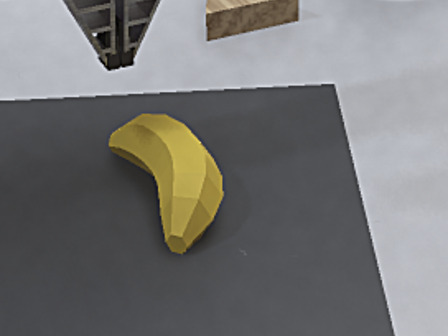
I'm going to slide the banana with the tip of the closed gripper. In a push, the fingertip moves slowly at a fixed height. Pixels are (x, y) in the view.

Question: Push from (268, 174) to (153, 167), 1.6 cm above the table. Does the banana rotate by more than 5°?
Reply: Yes
